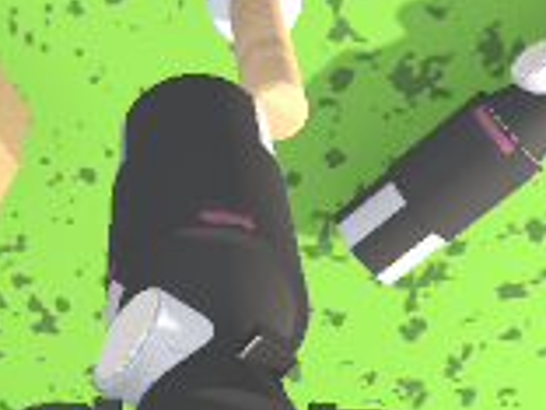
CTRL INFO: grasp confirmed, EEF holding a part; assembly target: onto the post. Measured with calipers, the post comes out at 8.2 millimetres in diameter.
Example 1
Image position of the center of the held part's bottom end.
[194, 143]
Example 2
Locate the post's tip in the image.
[275, 113]
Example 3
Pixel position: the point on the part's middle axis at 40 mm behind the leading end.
[207, 330]
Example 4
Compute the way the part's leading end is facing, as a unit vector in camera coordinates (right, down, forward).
[0.00, -0.55, 0.83]
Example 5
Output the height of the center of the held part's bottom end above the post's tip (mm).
9.3 mm
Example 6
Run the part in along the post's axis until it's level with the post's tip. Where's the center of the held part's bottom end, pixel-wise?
[192, 110]
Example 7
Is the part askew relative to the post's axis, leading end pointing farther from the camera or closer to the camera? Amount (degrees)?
farther, 1°
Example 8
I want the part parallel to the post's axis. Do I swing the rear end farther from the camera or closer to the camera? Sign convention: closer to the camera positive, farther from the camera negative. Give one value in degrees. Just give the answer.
-1
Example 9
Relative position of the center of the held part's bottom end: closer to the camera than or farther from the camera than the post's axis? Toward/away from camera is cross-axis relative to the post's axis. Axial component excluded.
closer
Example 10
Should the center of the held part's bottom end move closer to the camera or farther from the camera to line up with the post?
farther
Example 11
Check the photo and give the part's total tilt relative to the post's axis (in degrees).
1°
